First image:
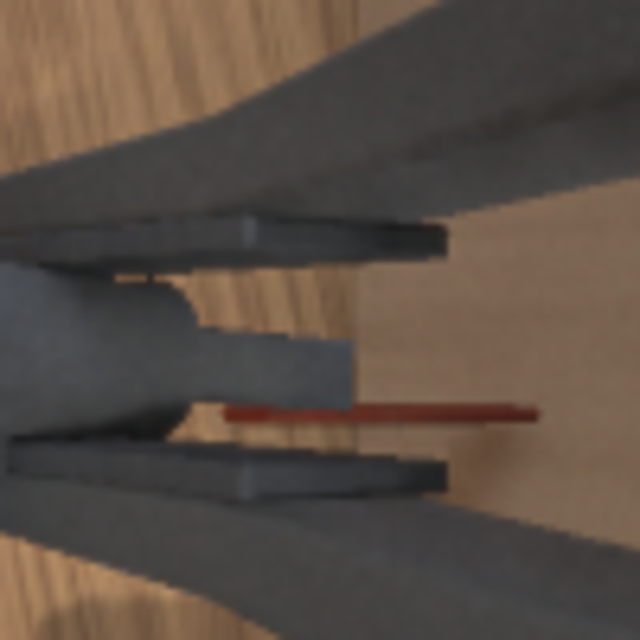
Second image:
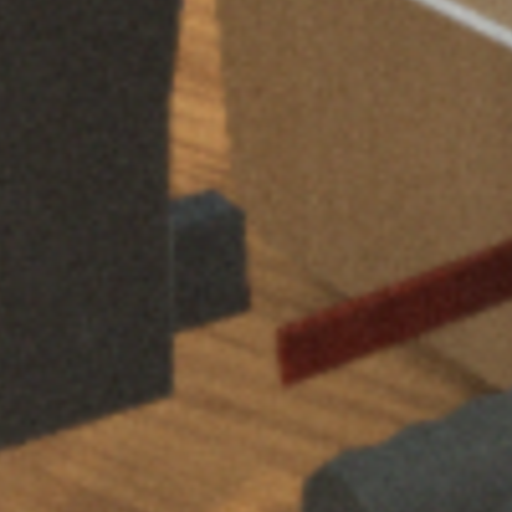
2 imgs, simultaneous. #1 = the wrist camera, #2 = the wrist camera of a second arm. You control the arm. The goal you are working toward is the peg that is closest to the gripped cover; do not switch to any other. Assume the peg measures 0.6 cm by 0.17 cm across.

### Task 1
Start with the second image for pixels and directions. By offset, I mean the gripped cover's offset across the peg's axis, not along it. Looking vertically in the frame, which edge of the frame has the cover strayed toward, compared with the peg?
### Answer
The top edge
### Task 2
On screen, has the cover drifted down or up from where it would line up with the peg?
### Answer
Up
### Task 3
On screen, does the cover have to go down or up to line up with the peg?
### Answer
Down
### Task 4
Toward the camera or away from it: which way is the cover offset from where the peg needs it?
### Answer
Toward
